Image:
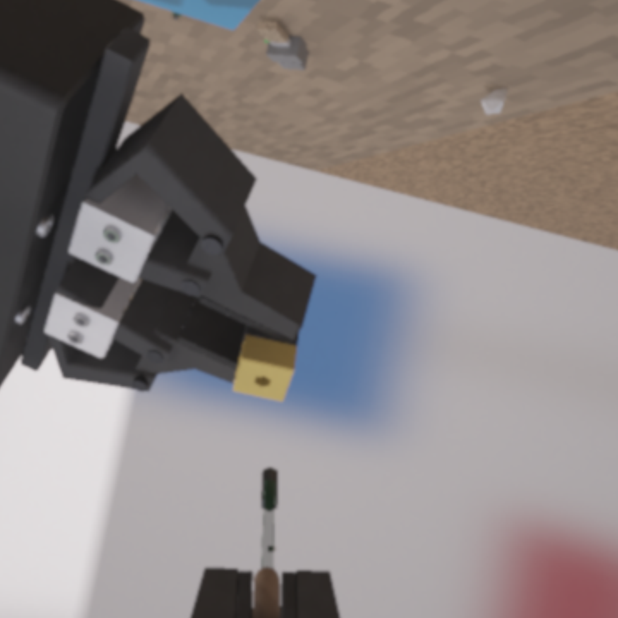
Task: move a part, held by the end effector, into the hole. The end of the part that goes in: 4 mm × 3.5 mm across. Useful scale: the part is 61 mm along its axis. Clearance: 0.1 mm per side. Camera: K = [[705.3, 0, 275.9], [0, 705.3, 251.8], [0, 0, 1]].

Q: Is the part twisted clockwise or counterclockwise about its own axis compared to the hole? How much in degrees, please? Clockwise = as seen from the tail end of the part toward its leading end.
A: Hard to tell from this view: somewhere between 5° clockwise and 35° counterclockwise. I'd look again from closer, or from another side.

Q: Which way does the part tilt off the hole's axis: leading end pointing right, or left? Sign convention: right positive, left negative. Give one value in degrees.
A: -4

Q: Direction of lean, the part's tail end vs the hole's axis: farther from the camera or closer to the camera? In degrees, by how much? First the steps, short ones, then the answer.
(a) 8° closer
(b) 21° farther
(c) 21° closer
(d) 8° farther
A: If it were straight, the part would be seen about 60° from end-on
It's seen about 39° from end-on
Its tail end leans 60 - 39 = 21° closer to the camera, so its leading end points farther from the camera
=> c
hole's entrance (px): (262,381)
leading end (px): (270,473)
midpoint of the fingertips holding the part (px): (266,611)
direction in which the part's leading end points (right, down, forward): [0.01, -0.37, 0.93]
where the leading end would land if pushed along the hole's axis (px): (282,386)
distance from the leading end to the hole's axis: 4.9 mm
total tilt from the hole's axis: 22°
